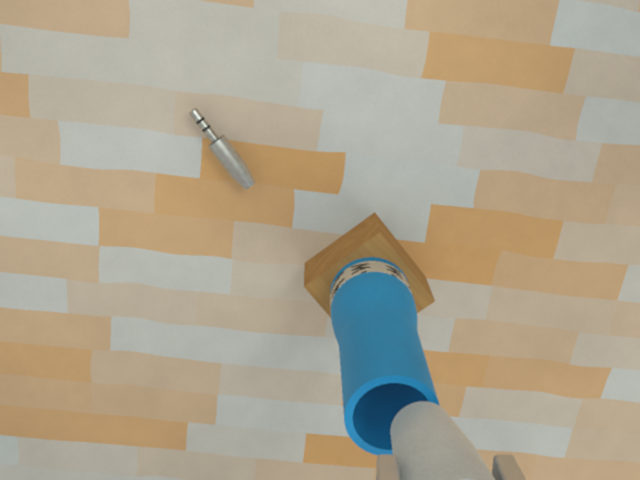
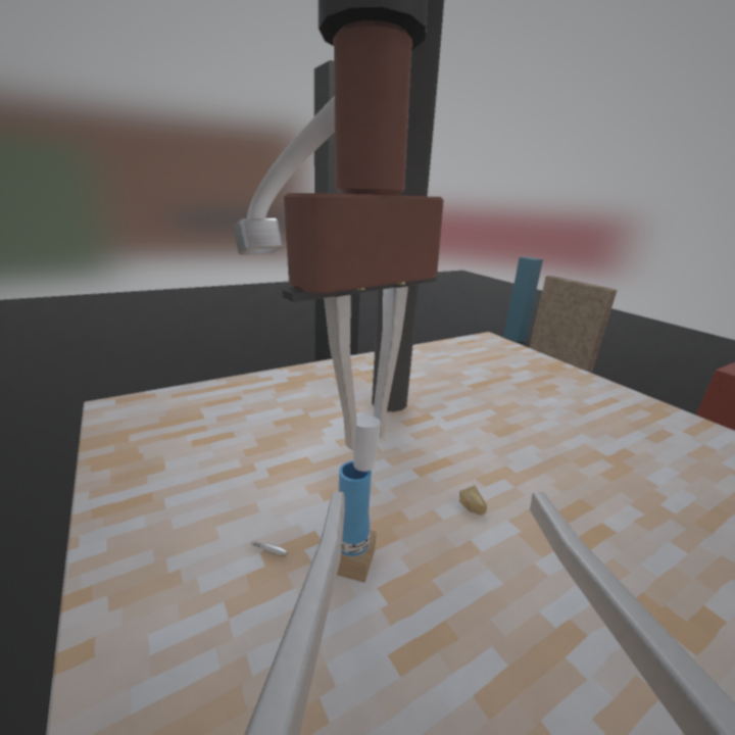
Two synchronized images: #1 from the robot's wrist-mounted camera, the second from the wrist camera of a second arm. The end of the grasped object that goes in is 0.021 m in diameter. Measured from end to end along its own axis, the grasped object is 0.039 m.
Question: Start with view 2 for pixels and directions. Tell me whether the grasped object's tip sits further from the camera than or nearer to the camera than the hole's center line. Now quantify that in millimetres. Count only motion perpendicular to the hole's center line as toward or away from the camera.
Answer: 3.1 mm further
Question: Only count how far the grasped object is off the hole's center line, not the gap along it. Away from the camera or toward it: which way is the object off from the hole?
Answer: away
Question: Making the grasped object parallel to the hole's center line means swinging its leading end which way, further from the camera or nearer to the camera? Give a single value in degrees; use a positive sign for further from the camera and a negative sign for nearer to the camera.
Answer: 7
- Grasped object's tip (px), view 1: (421, 429)
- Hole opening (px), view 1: (392, 417)
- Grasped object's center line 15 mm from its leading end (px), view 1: (434, 461)
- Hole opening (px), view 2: (355, 470)
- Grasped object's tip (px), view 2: (364, 465)
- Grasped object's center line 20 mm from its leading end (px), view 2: (365, 443)
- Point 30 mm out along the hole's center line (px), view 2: (356, 438)
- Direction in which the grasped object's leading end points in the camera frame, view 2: [-0.04, 0.96, 0.29]
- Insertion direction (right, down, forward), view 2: [-0.05, 0.91, 0.40]
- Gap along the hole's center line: 2.9 mm
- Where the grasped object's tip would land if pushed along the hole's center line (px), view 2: (364, 468)
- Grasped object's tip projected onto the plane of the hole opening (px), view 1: (419, 422)
